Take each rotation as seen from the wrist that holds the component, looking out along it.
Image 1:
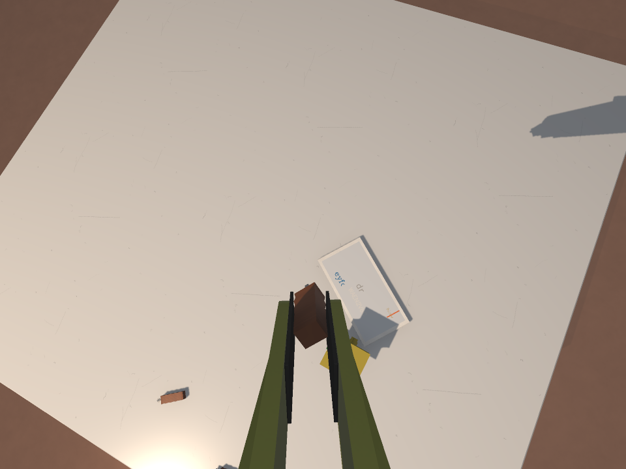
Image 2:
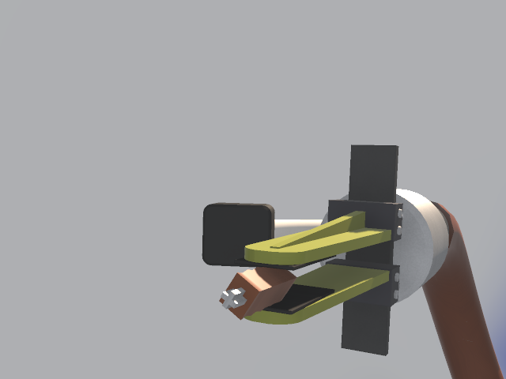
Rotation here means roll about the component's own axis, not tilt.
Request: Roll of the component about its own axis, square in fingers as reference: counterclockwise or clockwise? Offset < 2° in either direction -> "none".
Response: Counterclockwise
